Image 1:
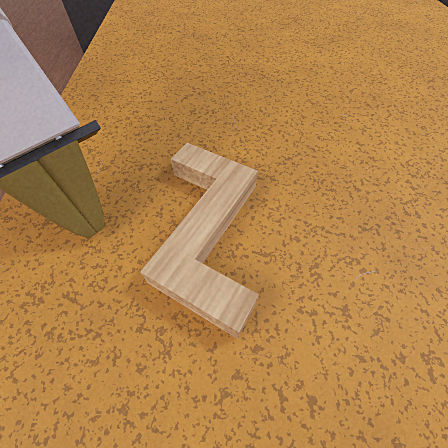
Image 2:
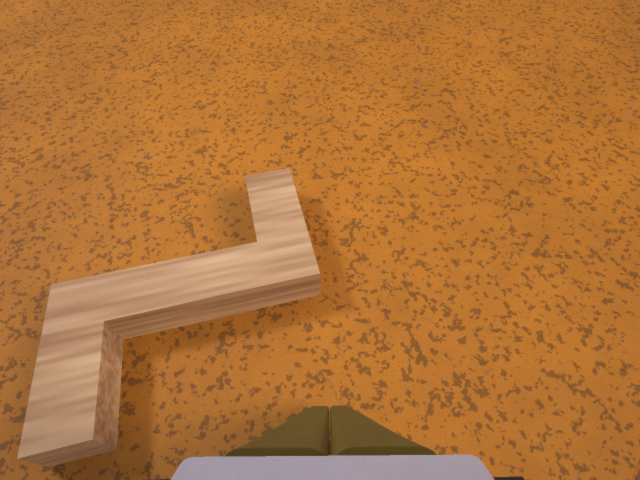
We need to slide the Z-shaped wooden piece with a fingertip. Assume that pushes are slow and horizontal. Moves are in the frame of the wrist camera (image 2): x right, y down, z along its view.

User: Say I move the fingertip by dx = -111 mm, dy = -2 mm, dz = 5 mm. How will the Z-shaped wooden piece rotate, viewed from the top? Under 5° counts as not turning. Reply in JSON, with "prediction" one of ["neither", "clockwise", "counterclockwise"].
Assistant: {"prediction": "clockwise"}
